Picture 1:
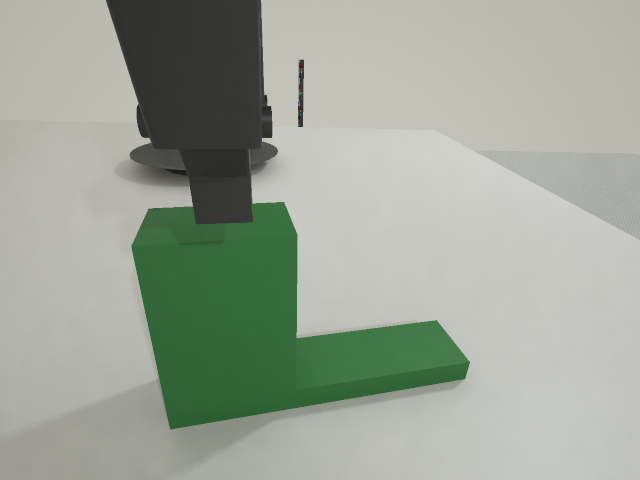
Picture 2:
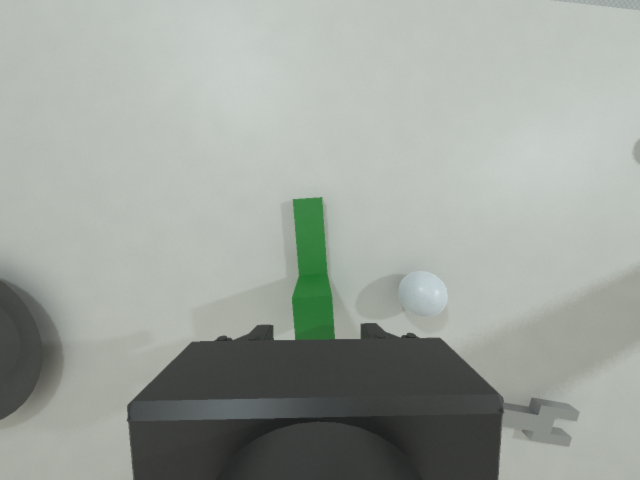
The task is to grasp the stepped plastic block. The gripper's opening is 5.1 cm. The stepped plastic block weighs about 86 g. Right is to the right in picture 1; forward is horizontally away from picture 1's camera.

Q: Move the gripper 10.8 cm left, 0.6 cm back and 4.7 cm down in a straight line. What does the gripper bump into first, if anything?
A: Nothing
